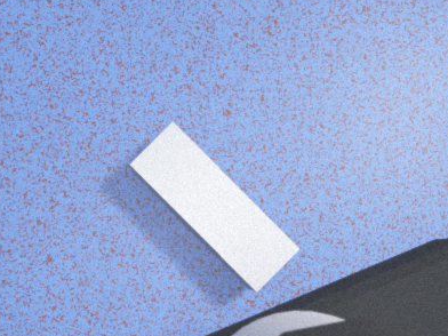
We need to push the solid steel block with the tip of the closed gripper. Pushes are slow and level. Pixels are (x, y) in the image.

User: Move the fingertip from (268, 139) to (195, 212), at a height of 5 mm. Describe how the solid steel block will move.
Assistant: It slides, and turns counterclockwise by about 40° (seen from above).
